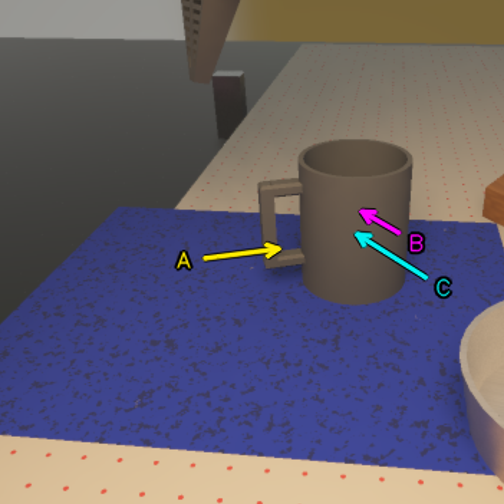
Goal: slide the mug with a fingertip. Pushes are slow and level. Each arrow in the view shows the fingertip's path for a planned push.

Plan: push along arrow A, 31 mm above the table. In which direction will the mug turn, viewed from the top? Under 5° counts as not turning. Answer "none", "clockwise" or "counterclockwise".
none
